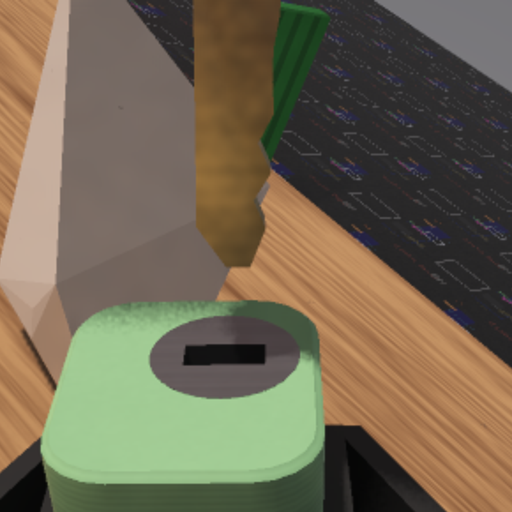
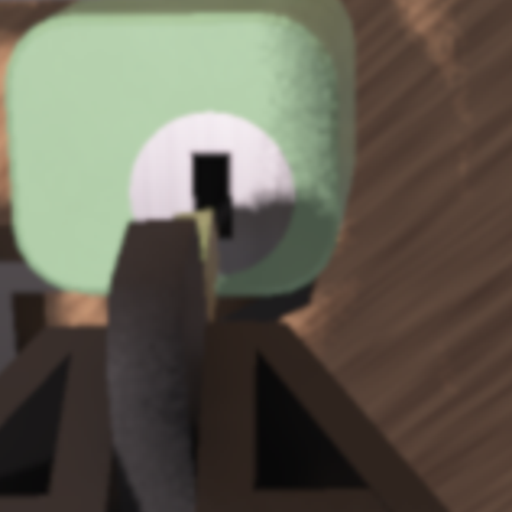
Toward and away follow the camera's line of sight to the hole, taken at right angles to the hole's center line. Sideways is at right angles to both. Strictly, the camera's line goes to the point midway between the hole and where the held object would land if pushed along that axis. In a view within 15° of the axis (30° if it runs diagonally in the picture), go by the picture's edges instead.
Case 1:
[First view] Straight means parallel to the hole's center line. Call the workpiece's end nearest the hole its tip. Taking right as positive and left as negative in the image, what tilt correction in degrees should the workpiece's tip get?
3°

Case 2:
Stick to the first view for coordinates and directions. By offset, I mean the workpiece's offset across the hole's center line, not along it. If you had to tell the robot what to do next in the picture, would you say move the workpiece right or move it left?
I'd say move it left.

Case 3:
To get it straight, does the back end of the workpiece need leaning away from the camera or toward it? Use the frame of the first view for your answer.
Toward the camera

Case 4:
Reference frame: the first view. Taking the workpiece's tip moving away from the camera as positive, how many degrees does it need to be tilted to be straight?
5°
